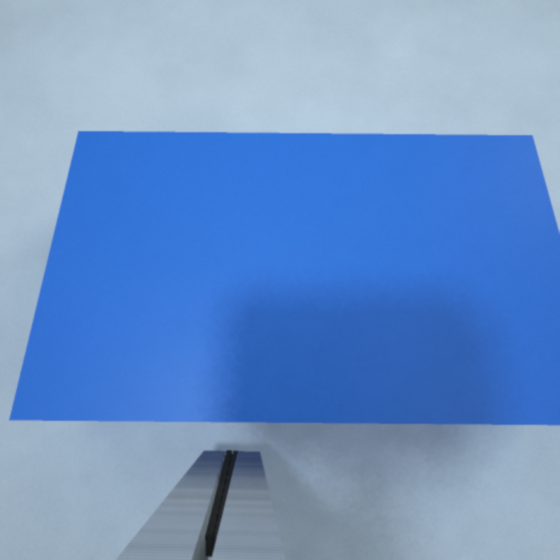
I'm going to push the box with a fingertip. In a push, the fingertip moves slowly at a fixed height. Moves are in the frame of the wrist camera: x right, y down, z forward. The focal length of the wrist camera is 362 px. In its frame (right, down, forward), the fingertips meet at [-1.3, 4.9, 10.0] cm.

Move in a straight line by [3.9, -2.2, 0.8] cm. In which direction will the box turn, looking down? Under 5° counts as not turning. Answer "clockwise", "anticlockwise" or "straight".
anticlockwise
